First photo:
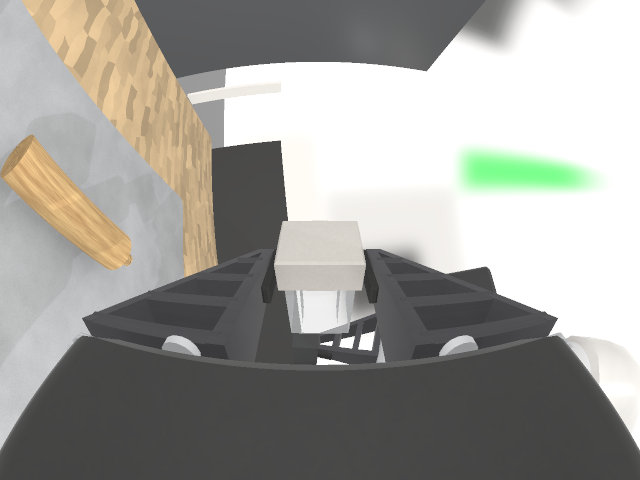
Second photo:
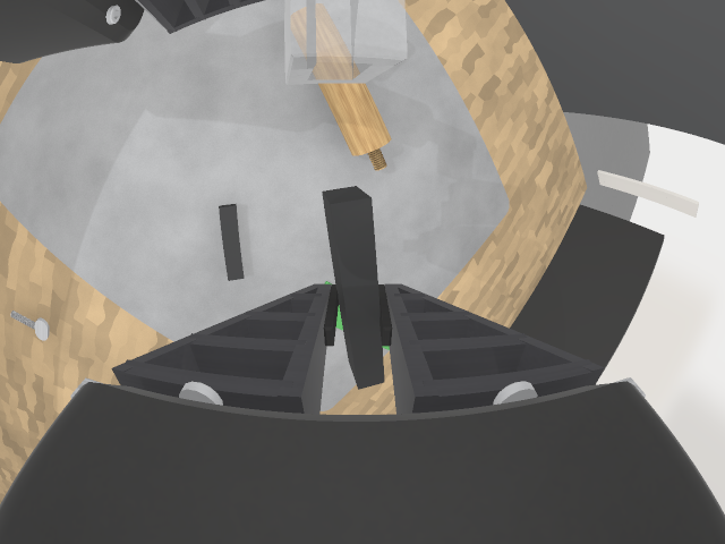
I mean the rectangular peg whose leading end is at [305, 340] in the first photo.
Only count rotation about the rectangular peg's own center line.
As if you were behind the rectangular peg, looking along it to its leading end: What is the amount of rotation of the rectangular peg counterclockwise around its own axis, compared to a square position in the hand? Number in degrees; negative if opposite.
-15

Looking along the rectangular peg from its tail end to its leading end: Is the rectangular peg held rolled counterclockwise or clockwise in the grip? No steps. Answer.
clockwise

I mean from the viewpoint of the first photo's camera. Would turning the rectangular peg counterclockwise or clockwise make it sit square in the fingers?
clockwise

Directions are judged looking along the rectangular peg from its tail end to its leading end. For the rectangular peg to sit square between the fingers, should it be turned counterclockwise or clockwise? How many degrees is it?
counterclockwise, 15°
